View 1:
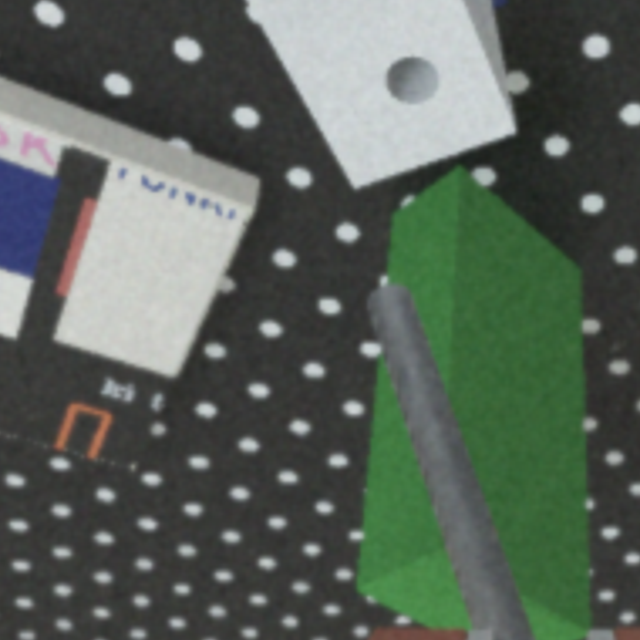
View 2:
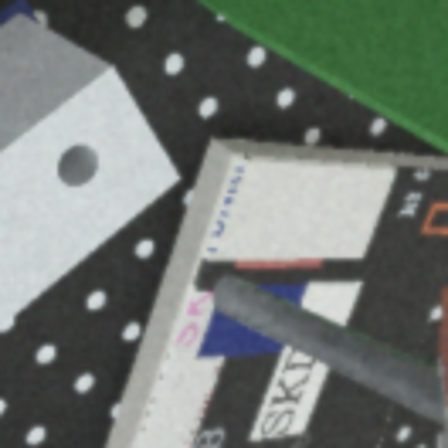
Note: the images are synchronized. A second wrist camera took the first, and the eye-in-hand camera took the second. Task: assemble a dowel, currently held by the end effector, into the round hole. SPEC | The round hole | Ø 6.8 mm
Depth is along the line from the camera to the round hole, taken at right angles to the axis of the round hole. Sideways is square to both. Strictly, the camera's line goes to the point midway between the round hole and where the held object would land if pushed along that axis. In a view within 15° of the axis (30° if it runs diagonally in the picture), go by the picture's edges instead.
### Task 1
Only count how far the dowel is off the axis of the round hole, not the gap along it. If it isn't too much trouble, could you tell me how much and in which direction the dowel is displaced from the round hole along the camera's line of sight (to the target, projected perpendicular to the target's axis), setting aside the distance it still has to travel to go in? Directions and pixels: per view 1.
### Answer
1.3 mm away from the camera

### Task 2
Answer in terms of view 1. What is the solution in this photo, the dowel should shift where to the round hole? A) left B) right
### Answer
B

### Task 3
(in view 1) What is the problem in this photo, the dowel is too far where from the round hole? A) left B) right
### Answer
A

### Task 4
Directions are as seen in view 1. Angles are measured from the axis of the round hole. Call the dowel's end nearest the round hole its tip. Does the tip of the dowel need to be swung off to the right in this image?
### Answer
Yes.
